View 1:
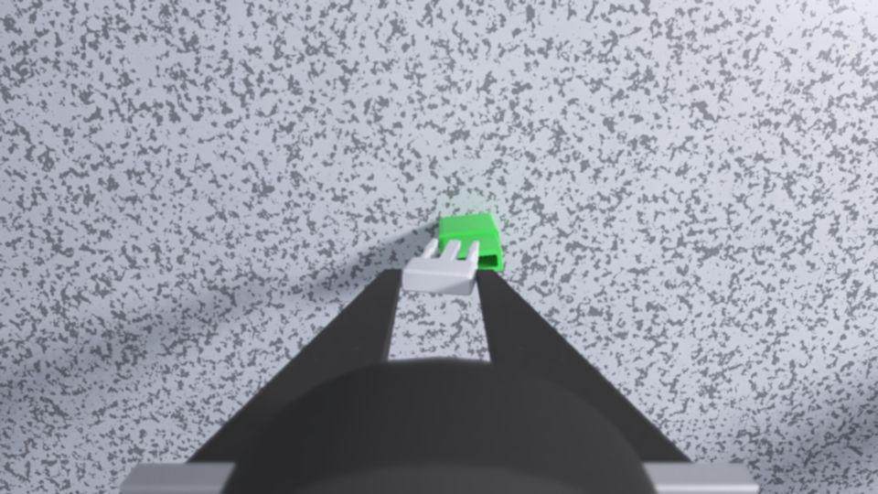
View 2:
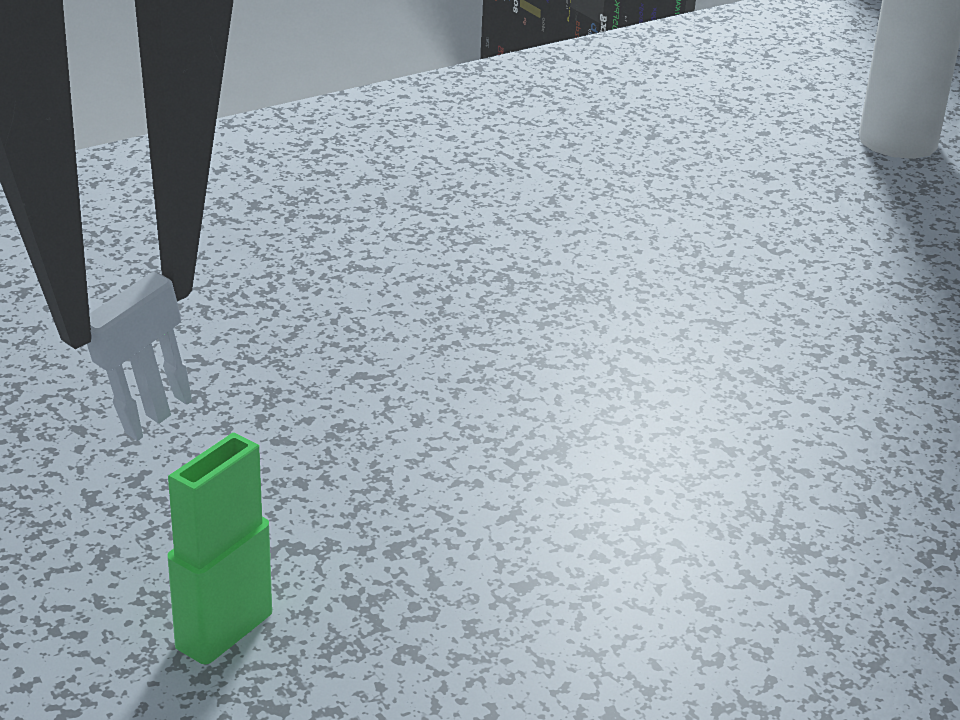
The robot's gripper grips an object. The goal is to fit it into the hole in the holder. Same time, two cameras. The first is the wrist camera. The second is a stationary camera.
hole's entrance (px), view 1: [473, 262]
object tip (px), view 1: [455, 246]
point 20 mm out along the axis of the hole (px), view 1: [476, 277]
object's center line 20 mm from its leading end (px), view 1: [447, 261]
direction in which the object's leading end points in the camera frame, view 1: [0.19, -0.31, 0.93]
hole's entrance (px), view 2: [214, 459]
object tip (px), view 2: [158, 416]
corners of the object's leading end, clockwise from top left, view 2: [124, 432], [179, 392], [192, 400], [137, 441]
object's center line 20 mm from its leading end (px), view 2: [144, 365]
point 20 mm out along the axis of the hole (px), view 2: [210, 403]
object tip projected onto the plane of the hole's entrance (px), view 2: [162, 454]
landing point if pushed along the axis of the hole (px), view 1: [454, 237]
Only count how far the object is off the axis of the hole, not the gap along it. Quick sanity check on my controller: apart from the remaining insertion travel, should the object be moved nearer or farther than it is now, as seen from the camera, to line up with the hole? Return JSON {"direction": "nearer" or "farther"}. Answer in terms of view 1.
{"direction": "farther"}
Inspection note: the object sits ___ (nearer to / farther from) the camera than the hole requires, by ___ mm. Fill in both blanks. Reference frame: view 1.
Nearer to, 13.8 mm
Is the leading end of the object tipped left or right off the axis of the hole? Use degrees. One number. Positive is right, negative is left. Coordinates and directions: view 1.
11
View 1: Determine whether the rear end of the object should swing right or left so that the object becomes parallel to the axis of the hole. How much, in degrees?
right, 11 deg
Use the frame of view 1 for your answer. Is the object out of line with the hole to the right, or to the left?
left
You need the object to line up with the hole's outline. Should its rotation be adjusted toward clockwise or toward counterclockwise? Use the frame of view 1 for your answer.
It should be adjusted toward counterclockwise.
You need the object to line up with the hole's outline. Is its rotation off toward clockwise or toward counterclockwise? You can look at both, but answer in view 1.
It's off toward clockwise.
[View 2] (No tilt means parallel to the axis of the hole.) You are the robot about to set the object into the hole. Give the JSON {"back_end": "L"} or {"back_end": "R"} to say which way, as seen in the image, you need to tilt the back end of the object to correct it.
{"back_end": "R"}
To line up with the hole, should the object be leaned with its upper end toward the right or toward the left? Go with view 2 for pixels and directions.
Its upper end should be leaned toward the right.
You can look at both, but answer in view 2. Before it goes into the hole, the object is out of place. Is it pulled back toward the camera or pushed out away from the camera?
Pushed out
